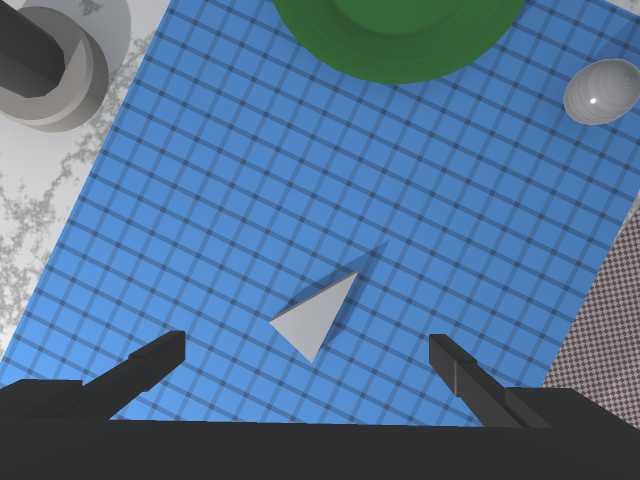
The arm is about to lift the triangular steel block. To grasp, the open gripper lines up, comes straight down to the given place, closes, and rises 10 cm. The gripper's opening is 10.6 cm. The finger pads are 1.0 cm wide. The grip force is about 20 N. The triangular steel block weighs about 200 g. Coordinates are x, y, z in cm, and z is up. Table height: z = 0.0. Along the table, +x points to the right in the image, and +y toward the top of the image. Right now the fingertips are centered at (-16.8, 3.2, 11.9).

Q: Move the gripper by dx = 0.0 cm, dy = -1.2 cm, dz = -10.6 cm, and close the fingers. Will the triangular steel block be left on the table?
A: No

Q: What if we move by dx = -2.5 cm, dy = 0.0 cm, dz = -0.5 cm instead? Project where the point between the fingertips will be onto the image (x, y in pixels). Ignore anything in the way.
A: (252, 343)

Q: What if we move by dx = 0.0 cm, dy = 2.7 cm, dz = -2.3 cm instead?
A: (309, 278)

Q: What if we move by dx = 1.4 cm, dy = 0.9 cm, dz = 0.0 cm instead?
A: (337, 326)

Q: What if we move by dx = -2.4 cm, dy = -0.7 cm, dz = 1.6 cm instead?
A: (240, 379)

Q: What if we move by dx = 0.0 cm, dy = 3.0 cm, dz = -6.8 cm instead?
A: (313, 265)

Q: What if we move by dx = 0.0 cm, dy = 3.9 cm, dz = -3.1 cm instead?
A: (310, 255)

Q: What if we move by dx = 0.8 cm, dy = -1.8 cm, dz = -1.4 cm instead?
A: (323, 374)

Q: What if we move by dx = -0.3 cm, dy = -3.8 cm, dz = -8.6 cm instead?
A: (310, 361)
